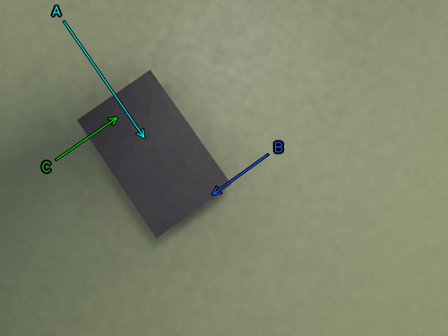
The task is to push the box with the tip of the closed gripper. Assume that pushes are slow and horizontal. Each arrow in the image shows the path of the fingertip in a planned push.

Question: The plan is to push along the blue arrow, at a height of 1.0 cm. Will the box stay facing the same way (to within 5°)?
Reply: No.
